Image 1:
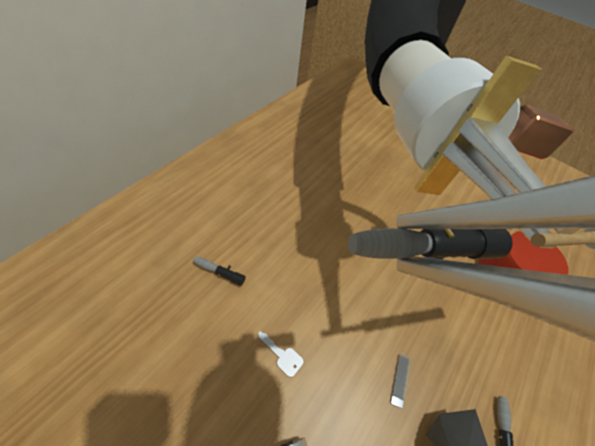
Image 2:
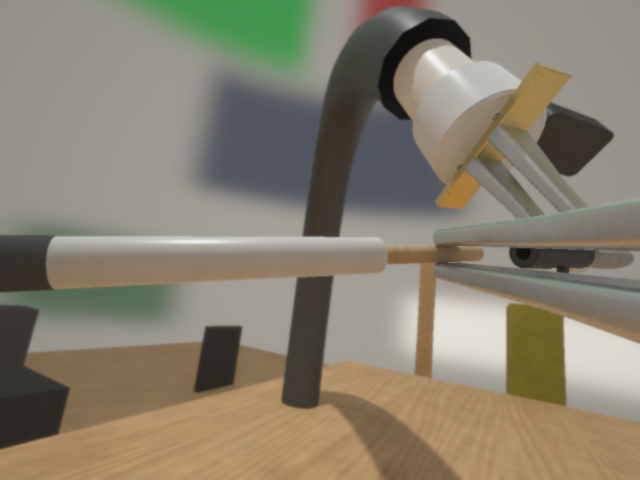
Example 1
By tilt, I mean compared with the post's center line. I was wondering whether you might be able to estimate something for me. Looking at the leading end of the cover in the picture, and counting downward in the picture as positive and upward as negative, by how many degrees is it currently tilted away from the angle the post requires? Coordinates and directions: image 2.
-4°
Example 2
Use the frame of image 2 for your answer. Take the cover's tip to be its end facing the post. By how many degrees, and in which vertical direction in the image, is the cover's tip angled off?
4° up
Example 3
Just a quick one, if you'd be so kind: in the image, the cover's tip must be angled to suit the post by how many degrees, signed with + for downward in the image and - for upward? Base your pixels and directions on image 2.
+4°
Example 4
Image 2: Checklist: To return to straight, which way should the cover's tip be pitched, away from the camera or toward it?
The tip should be pitched 4° toward the camera.
